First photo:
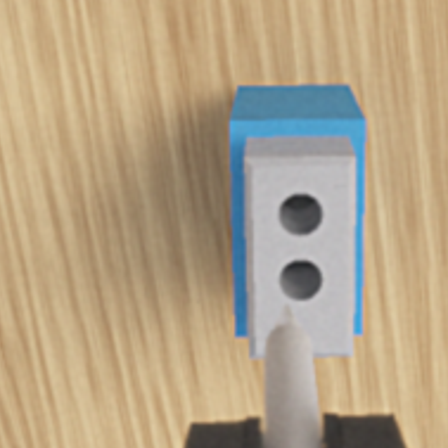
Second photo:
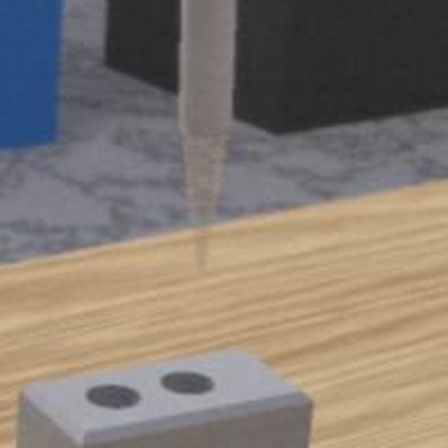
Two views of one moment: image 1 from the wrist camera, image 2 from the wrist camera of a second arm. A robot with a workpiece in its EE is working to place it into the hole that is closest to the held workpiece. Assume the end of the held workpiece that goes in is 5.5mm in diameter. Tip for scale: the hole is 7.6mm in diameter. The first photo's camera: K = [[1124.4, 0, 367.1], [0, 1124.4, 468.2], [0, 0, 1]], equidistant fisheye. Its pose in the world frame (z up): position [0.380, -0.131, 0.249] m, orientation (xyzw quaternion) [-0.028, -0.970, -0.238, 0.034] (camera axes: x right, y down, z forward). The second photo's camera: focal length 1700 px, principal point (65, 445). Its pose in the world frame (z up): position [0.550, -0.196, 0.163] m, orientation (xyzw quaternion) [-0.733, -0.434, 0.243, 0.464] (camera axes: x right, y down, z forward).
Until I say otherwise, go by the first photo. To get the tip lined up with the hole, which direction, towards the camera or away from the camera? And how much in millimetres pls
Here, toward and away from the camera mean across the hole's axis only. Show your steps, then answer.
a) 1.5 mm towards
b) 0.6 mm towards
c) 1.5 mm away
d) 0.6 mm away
The first photo: tip at (286, 307), hole at (300, 280)
The second photo: tip at (200, 270), hole at (187, 383)
Let g be the gap along the axis, d the offset away from the first photo's camera, and s the offset to the right in the first photo
s ≈ -2.6 mm
In the first photo it looks 4.0 mm out along the axis: 0.31 g + 0.95 d + 0.02 s = 4.0
In the second photo it looks 14.8 mm out along the axis: 0.91 g + 0.24 d + 0.34 s = 14.8
Solving: g = 17.6 mm, d = -1.5 mm
Answer: c

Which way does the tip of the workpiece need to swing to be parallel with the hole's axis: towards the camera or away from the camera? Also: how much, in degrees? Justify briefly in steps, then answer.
If it were straight, the workpiece would be seen about 19° from end-on
It's seen about 16° from end-on
Its tail end leans 19 - 16 = 3° towards the camera, so its tip points away from the camera
Answer: Towards, 3°
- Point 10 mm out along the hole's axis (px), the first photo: (302, 299)
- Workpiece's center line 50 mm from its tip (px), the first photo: (292, 427)
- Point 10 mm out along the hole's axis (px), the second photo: (193, 315)
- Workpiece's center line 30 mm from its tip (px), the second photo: (207, 40)
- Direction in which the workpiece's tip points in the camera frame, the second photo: [0.01, 0.88, 0.48]
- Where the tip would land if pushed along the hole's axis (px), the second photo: (190, 392)
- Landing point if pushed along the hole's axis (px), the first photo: (284, 273)

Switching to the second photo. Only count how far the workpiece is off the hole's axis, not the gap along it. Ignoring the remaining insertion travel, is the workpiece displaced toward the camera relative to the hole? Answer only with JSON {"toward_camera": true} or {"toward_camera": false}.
{"toward_camera": true}

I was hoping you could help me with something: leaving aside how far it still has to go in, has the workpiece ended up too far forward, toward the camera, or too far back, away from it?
forward
